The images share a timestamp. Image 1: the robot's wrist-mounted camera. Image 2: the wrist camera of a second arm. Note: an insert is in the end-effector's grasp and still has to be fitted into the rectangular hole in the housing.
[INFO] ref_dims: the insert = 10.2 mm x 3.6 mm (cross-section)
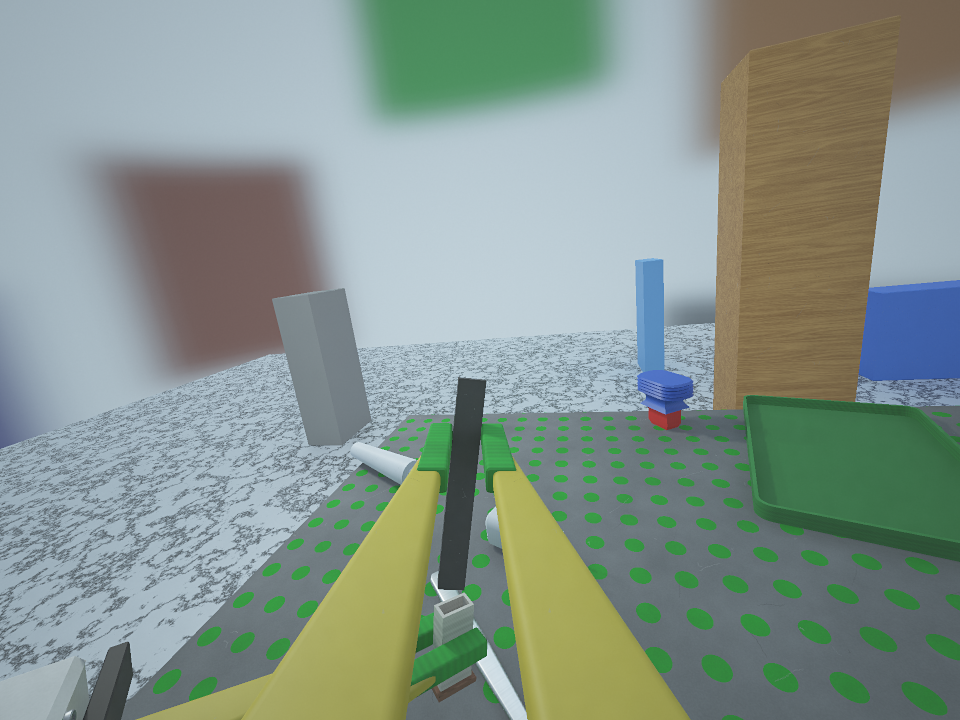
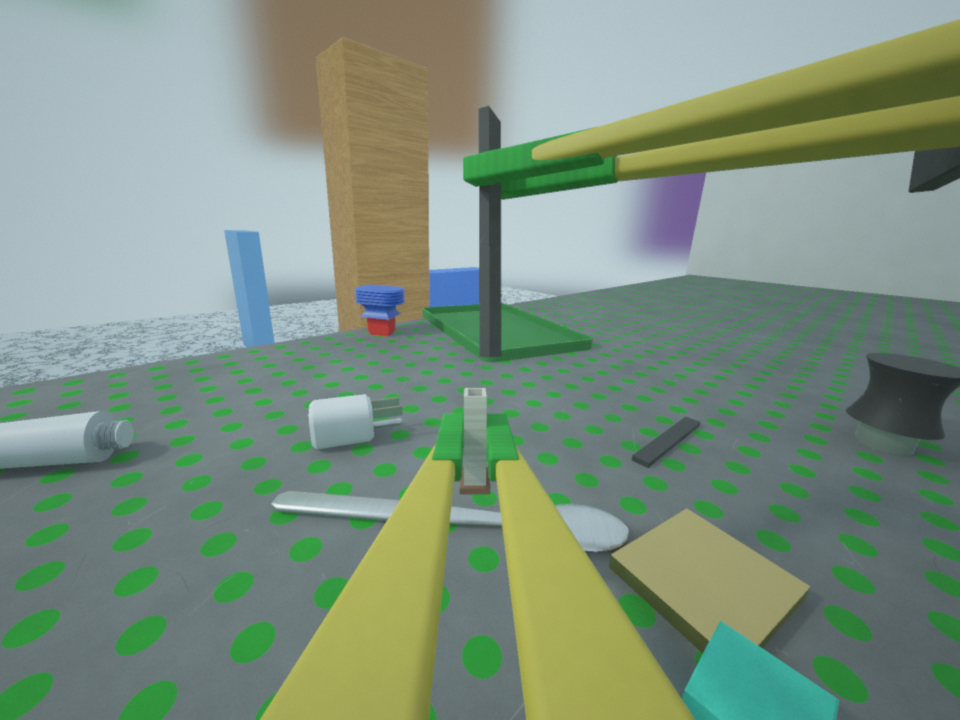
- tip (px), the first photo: (450, 586)
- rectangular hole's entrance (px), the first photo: (454, 604)
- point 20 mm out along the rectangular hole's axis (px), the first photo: (455, 557)
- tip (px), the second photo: (490, 356)
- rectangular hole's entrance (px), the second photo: (475, 392)
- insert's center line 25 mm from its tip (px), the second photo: (490, 281)
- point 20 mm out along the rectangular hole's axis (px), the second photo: (475, 335)
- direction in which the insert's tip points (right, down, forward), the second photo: [0.00, 1.00, 0.03]
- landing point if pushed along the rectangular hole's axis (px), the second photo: (490, 395)
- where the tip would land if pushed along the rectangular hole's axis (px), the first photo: (449, 618)
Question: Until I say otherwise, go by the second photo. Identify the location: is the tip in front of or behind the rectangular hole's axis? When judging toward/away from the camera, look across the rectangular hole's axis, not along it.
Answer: in front
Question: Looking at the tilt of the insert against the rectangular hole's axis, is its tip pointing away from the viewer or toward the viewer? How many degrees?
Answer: 5° toward
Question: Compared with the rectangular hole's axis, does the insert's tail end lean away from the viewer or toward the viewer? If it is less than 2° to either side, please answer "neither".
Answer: away
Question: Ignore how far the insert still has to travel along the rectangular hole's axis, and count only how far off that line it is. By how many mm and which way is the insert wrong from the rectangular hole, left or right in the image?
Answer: 5.4 mm right
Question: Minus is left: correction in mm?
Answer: -5.4 mm
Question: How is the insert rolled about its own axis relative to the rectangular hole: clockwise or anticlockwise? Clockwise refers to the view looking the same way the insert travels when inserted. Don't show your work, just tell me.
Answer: clockwise
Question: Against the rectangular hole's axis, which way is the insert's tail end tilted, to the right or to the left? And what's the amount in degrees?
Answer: 0°
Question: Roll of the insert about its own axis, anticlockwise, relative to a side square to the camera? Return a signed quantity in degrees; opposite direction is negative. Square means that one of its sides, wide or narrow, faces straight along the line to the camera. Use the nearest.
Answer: -24
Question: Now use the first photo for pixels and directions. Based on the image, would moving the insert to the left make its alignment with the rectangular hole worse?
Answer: Yes
